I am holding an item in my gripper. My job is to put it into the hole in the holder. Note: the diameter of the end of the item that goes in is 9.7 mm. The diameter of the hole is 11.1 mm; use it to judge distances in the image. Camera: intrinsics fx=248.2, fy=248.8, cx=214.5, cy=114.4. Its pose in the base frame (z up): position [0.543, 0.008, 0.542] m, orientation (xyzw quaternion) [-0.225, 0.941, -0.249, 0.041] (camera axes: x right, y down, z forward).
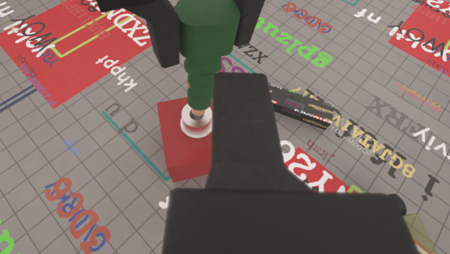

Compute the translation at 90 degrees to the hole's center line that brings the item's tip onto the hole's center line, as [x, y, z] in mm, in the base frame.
[2.6, -1.8, 0.0]
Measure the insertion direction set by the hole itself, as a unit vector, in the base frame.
[0.00, 0.00, -1.00]
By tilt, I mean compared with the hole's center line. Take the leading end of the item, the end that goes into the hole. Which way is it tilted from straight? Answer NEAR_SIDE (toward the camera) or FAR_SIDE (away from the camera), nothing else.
NEAR_SIDE
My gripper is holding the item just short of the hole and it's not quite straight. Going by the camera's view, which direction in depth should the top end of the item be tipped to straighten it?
Toward the camera
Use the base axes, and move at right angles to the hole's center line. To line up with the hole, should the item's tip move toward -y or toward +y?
-y
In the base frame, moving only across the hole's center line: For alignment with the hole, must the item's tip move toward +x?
Yes
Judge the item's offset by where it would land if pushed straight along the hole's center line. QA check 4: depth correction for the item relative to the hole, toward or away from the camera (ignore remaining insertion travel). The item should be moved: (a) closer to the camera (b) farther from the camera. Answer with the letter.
b
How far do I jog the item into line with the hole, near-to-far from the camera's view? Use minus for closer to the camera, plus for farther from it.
+2.9 mm
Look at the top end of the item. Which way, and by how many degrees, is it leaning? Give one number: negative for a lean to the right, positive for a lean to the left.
-4°
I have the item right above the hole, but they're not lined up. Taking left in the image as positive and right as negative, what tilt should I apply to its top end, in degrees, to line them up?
4°
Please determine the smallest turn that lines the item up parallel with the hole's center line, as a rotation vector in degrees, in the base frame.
[-4, 3, 0]
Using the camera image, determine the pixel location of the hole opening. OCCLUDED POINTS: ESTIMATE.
(196, 113)
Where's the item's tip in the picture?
(198, 110)
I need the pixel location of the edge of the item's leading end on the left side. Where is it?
(191, 110)
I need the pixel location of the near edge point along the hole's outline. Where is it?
(197, 120)
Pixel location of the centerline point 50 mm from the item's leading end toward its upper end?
(203, 61)
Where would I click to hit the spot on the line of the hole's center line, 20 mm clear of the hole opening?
(195, 99)
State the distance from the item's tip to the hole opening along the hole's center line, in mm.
9.3 mm
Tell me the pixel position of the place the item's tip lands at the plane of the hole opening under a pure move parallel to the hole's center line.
(198, 117)
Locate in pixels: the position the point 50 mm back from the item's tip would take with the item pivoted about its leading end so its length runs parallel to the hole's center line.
(196, 63)
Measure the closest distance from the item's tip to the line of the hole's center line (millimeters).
3.1 mm
